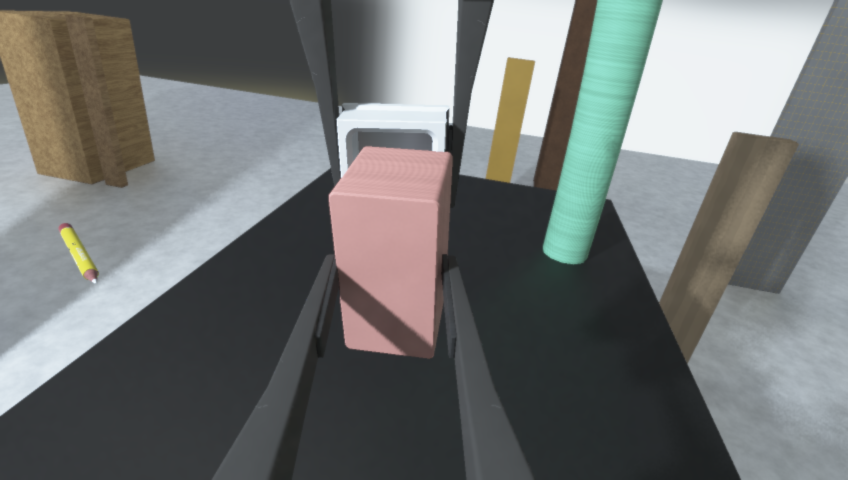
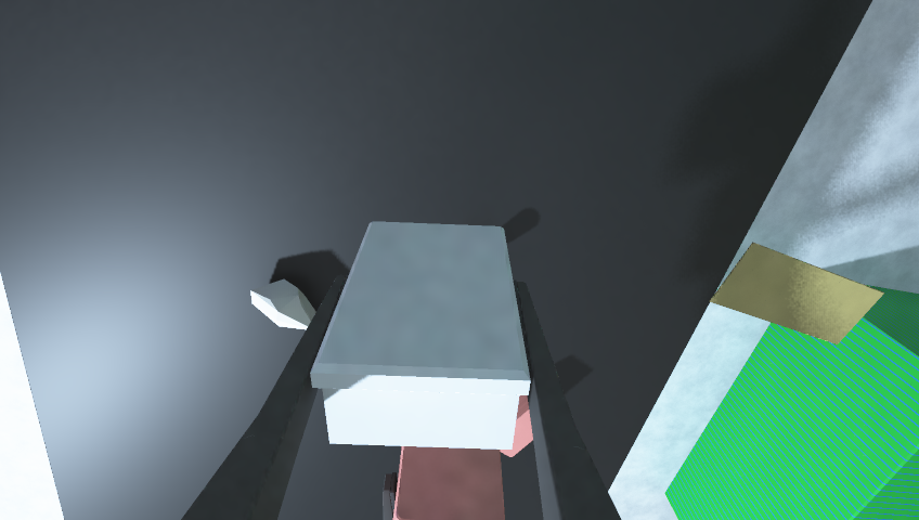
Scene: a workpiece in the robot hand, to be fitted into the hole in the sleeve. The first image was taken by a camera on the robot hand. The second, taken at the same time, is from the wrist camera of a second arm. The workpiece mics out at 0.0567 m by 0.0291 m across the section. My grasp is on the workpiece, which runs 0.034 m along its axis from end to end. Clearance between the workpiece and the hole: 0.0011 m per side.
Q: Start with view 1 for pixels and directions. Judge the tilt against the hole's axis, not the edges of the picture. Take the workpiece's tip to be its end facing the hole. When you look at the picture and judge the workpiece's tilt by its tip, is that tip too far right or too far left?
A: The tip is too far right.
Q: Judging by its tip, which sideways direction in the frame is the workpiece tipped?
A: Right
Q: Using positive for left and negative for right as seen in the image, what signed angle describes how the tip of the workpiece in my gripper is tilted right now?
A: -6°
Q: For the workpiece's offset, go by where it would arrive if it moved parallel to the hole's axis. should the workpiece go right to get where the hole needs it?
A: no
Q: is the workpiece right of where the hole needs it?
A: yes
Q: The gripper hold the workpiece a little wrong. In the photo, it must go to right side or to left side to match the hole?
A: Left side
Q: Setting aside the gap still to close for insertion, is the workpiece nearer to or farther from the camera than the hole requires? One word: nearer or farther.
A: nearer
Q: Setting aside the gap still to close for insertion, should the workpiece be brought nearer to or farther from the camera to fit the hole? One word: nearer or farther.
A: farther
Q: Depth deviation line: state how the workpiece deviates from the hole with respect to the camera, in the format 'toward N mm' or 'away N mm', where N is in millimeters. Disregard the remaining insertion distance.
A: toward 6.1 mm
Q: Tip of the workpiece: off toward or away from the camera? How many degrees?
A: Toward, 5°
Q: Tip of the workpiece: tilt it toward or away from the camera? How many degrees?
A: Away, 5°
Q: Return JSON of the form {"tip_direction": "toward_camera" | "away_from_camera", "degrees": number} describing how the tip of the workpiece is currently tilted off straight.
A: {"tip_direction": "toward_camera", "degrees": 5}
